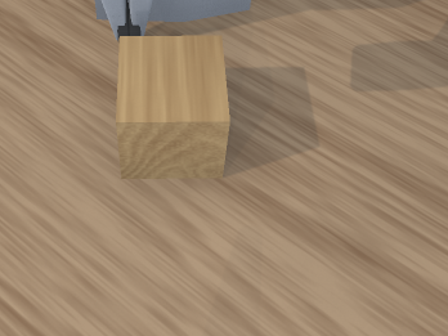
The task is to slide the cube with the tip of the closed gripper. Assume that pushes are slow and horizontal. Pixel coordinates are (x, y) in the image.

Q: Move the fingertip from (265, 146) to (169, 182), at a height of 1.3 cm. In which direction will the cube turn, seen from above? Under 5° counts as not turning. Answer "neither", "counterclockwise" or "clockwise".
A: clockwise
